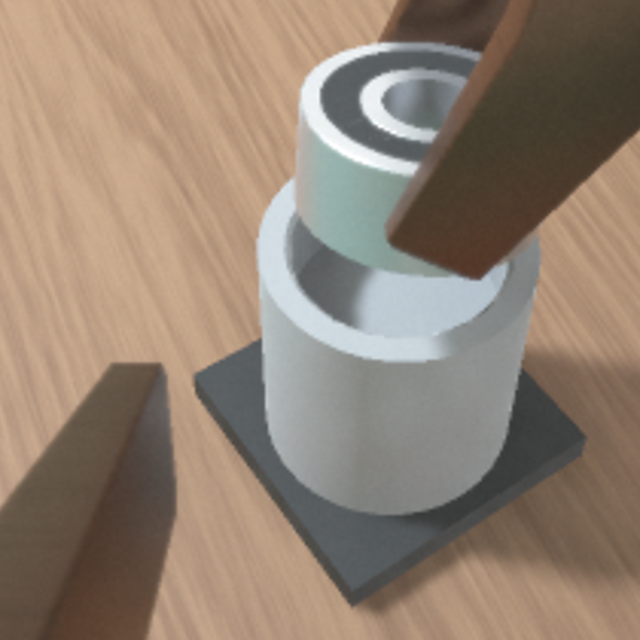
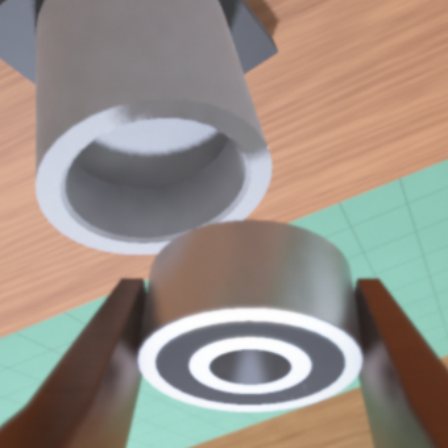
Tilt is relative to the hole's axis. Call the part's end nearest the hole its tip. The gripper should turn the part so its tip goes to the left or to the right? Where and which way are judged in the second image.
So the tip goes to the left.

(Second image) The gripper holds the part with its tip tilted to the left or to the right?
The tip is tilted to the right.

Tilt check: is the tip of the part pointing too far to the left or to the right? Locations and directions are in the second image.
right

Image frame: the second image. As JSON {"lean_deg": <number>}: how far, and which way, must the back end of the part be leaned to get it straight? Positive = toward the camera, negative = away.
{"lean_deg": -5}

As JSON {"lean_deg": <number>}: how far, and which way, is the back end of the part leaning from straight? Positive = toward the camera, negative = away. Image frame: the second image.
{"lean_deg": 5}

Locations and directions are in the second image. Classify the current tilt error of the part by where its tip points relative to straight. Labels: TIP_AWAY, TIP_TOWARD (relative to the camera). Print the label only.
TIP_AWAY

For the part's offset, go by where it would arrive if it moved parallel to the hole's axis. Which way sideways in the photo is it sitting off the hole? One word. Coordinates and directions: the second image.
right
